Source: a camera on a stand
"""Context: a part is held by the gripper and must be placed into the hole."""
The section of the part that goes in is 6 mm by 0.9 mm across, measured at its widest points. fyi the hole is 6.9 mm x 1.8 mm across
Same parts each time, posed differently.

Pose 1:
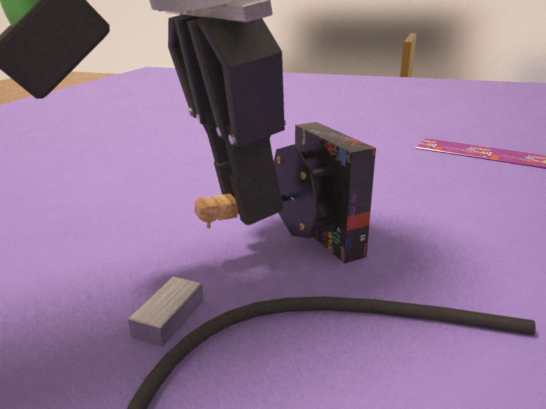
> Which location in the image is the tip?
(287, 197)
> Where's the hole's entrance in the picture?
(291, 198)

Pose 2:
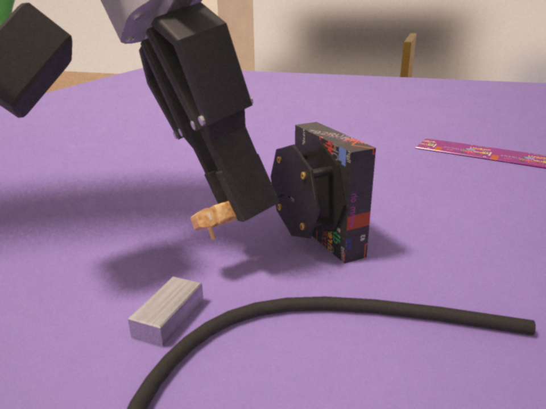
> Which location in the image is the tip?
(282, 195)
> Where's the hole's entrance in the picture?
(291, 198)

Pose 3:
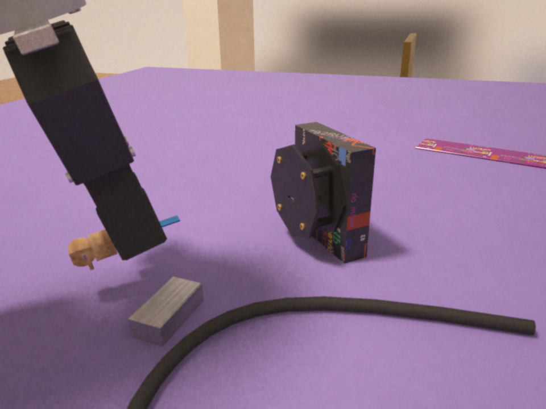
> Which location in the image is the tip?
(178, 218)
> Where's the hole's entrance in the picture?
(291, 198)

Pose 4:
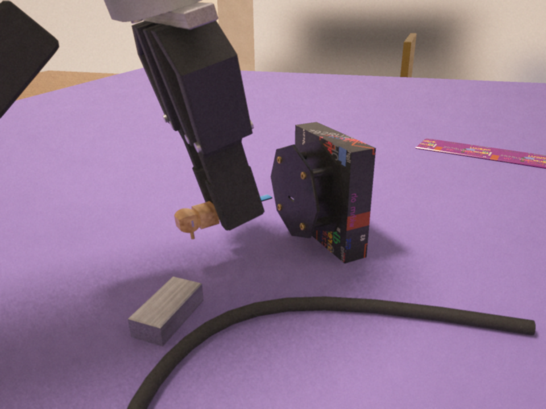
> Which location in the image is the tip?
(270, 196)
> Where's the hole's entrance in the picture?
(291, 198)

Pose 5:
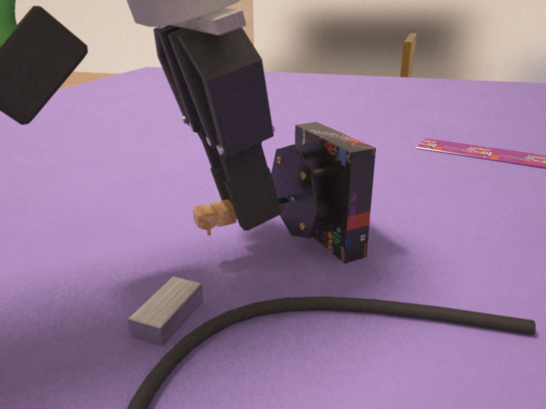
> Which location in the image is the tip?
(287, 199)
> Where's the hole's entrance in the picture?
(291, 198)

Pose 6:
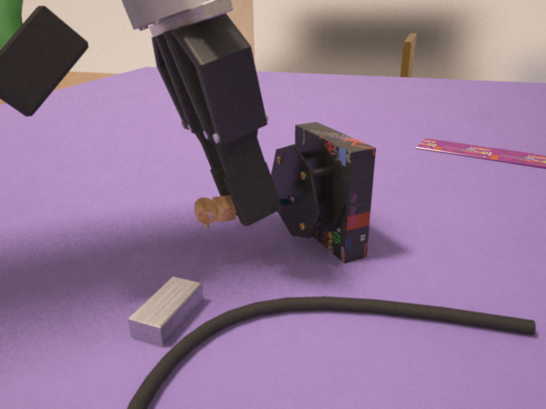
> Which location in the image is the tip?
(288, 201)
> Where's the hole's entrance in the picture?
(291, 198)

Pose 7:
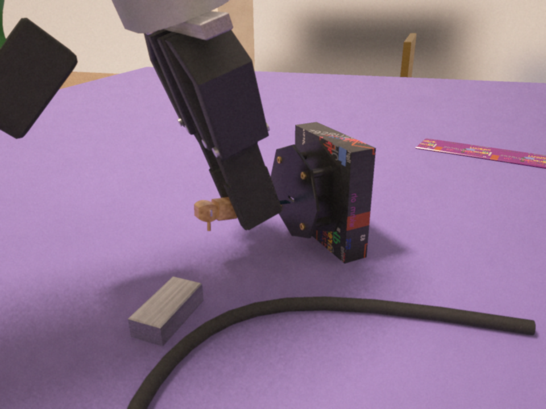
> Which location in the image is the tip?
(288, 201)
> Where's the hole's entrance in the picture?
(291, 198)

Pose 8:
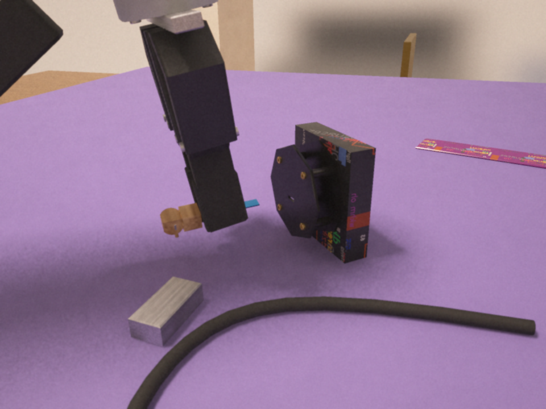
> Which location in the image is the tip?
(257, 202)
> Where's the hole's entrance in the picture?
(291, 198)
